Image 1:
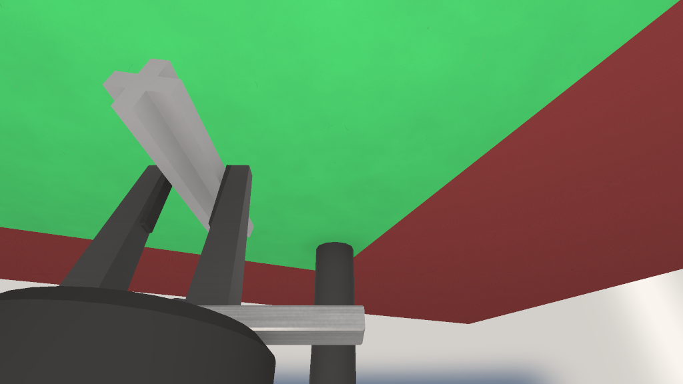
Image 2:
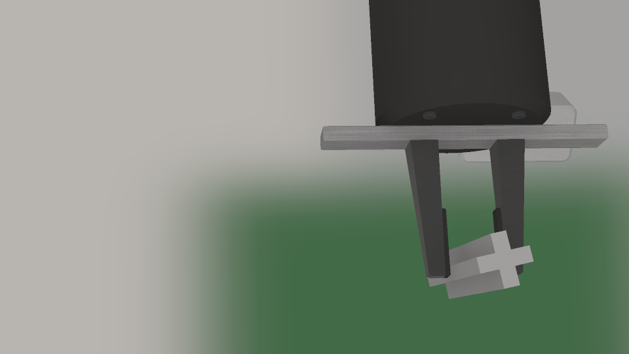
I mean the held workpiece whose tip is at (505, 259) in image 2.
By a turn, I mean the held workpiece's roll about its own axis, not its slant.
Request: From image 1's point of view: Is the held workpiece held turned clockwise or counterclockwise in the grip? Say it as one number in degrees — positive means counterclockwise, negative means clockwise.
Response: -12

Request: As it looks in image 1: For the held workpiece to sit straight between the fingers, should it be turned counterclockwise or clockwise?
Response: Counterclockwise

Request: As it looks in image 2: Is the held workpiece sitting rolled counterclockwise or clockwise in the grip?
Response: Counterclockwise

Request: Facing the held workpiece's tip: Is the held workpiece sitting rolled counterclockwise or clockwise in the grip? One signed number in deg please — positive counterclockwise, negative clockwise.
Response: 12

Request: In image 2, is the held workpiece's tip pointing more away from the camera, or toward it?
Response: Toward
